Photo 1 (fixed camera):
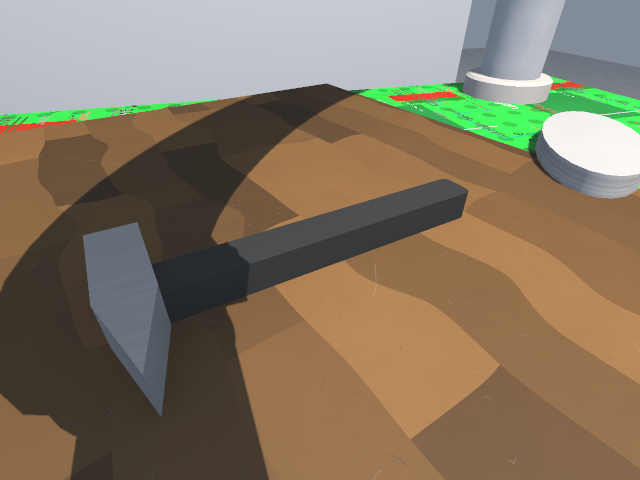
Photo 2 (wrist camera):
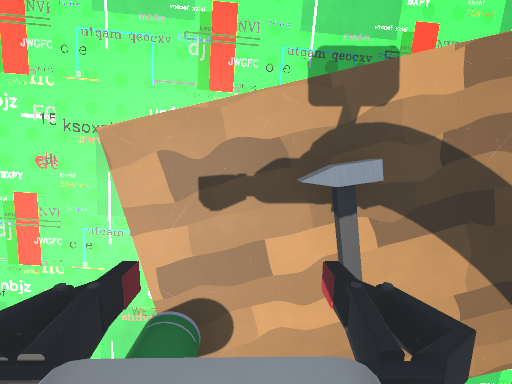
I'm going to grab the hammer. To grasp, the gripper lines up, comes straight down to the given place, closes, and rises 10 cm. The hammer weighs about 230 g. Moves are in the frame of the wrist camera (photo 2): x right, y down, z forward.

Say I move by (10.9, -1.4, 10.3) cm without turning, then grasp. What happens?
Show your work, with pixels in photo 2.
Open fingertips: (294, 227) and (399, 227)
Their height above the table: 1.0 cm
Way in: clear.
The fingers overlap it by 0.5 cm from their tips.
Width at the pads: 2.1 cm
Once gripped, the pads press on it head-on.
Weight: about 230 g
Center of mass: (345, 183), 4.5 cm horizontally from the middle of where it's gripped
The pads can hold that.
Answer: It's held firmly, and lifts cleanly.

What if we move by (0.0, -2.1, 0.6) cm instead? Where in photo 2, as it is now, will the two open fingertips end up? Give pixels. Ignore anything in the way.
(145, 238) and (319, 239)

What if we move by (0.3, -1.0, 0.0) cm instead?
(145, 259) and (327, 259)

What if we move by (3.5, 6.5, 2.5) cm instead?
(207, 356) and (361, 355)

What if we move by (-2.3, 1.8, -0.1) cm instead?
(101, 306) and (285, 305)
